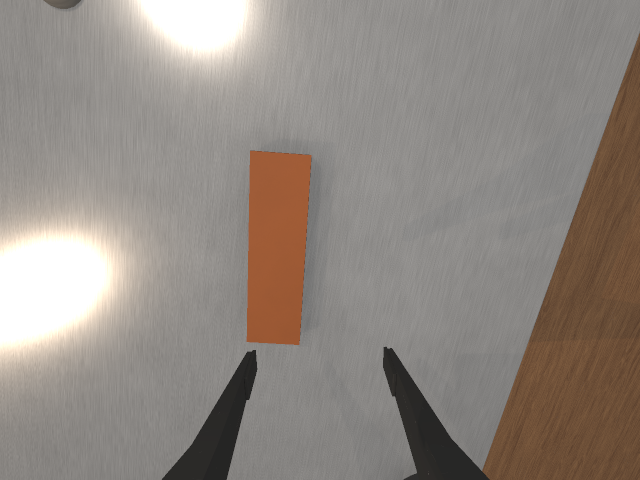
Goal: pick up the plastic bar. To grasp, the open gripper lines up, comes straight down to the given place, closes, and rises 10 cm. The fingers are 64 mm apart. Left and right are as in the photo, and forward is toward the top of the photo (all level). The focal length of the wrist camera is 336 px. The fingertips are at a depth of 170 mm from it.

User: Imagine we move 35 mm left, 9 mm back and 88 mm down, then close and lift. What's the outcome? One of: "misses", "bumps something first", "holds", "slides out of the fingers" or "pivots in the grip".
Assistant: holds

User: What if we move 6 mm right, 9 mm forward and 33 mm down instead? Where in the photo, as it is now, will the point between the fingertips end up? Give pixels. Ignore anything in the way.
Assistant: (328, 311)

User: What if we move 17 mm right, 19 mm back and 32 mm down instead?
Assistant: (346, 354)

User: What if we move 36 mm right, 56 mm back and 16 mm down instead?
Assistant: (380, 422)

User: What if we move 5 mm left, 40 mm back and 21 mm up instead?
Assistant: (309, 458)

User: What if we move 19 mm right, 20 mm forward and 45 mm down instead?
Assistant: (350, 286)

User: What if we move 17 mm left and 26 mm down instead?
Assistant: (290, 331)

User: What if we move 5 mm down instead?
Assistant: (319, 352)

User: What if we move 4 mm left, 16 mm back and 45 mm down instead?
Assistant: (312, 338)
